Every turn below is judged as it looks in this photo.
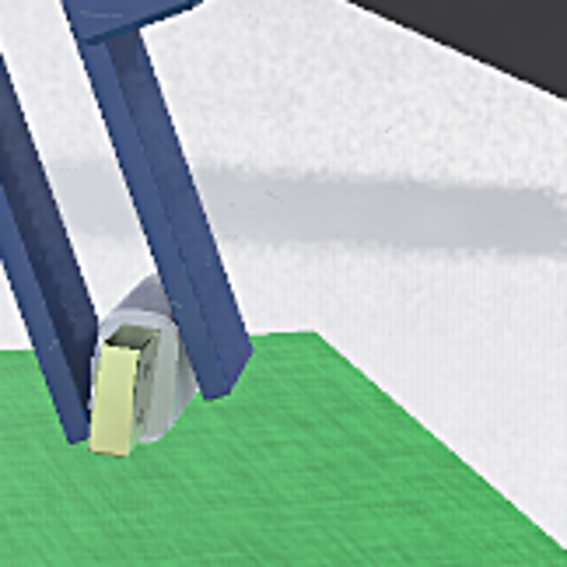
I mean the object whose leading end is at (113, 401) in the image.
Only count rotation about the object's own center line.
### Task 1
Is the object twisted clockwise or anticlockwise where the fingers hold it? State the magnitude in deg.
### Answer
27° clockwise
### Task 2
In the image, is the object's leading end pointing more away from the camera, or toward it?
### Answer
toward
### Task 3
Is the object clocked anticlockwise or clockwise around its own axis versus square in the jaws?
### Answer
clockwise
